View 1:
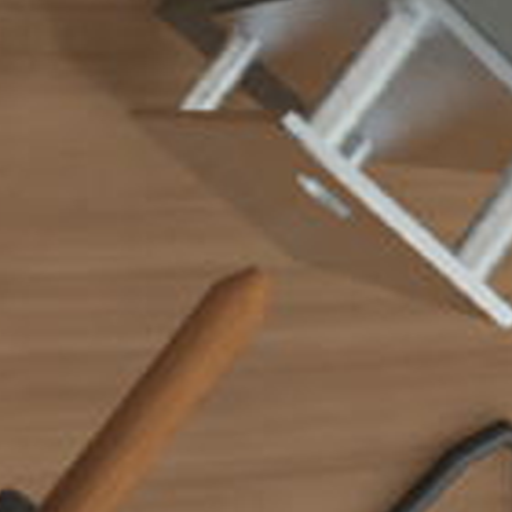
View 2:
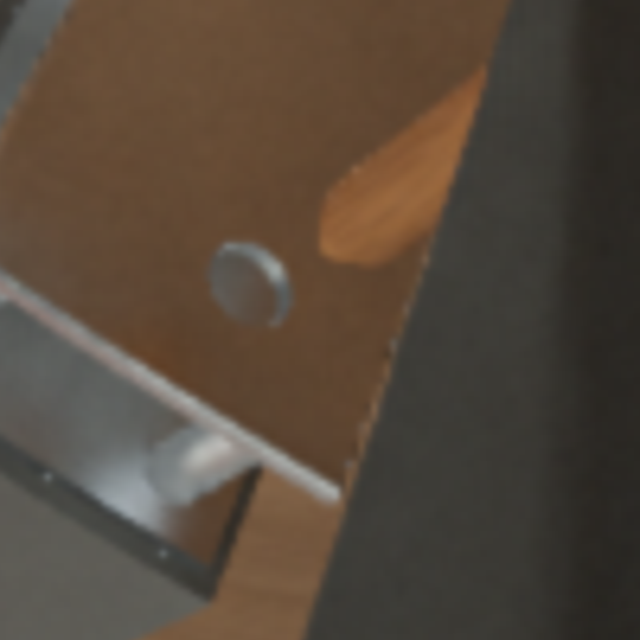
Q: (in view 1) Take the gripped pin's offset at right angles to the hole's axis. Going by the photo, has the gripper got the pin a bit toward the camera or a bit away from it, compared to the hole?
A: A bit toward the camera, 1 mm.
